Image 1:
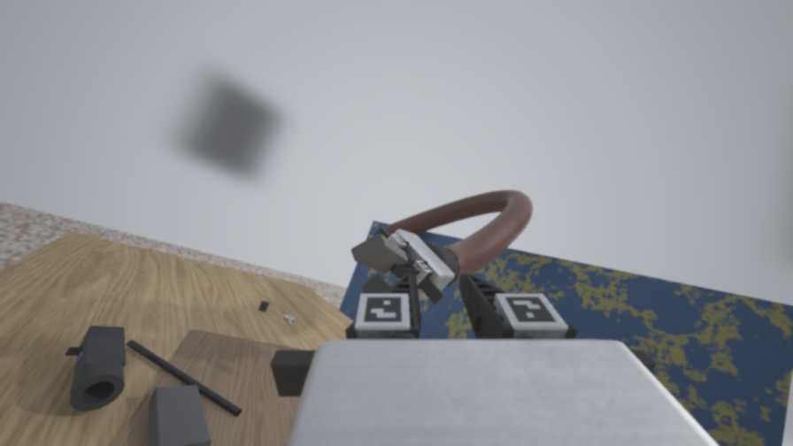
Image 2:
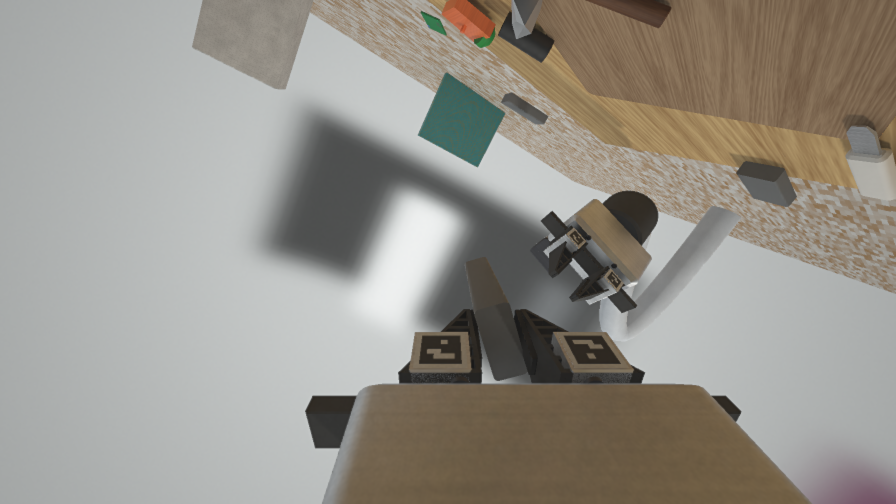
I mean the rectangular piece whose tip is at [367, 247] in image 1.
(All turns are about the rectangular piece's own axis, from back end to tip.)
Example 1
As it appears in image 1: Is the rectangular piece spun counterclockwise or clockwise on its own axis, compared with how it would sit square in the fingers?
clockwise
